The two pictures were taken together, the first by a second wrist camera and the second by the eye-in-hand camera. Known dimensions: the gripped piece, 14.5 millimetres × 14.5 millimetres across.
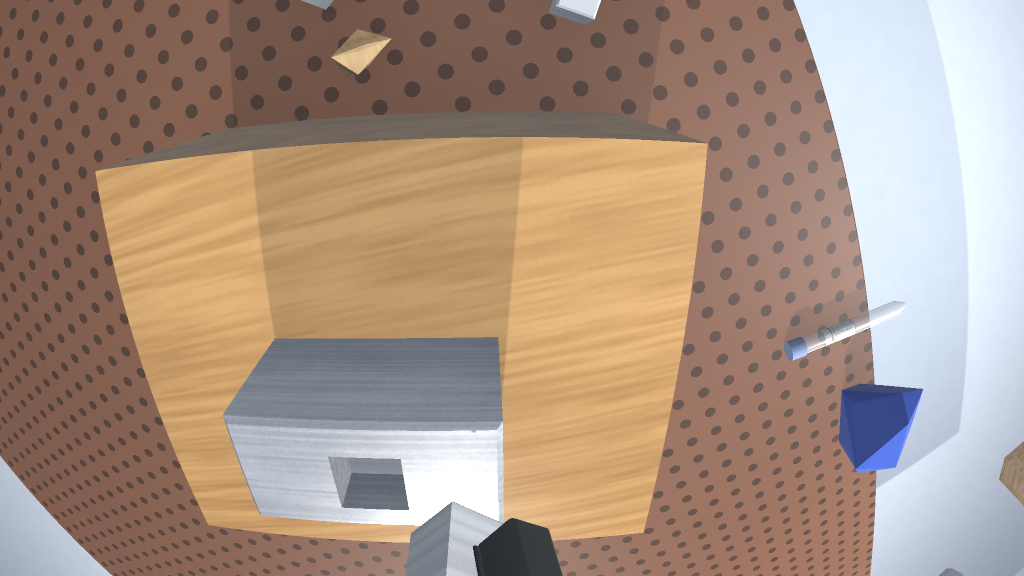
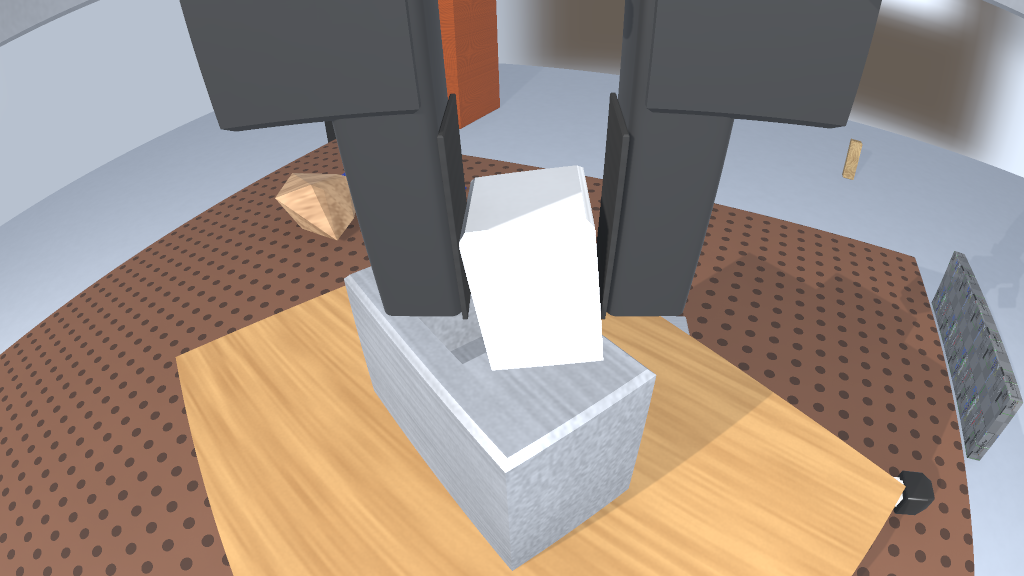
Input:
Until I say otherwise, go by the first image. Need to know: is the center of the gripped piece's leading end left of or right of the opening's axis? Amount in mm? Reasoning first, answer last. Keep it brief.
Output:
Leading end at (462, 528), opening at (369, 484)
Gap along the axis ≈ 11.6 mm
Pushed straight in, it lands at (463, 487)
Its miss has a component of 94.1 px right
Scale that way ≈ 4.74 px/mm
Offset = 94.1 / 4.74 = 19.9 mm
So: Right, 19.9 mm
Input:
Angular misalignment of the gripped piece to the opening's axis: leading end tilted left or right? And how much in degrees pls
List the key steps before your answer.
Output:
Leading end at (462, 528)
10 mm back along its center line: (460, 572)
If it were straight, that would be at (461, 568)
The difference has a component of 0.4 px left
At about 5.53 px/mm, that's 0.4 / 5.53 = 0.1 mm
Its rear end leans asin(0.1 / 10) = 1° that way, so its leading end points right
So: Right, 1°
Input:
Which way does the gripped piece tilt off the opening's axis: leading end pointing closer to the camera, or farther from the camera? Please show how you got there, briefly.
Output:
If it were straight, the gripped piece would be seen about 49° from end-on
It's seen about 57° from end-on
Its rear end leans 57 - 49 = 8° farther from the camera, so its leading end points closer to the camera
So: Closer
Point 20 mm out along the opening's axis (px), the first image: (352, 557)
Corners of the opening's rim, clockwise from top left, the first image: (327, 456), (400, 458), (409, 510), (341, 507)
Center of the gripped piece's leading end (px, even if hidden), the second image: (546, 331)
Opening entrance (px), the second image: (476, 321)
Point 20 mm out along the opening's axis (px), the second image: (467, 223)
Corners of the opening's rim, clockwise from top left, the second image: (417, 316), (487, 286), (536, 326), (462, 364)
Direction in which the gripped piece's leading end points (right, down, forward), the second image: [0.15, 0.77, 0.62]
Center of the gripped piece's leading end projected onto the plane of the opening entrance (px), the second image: (545, 388)
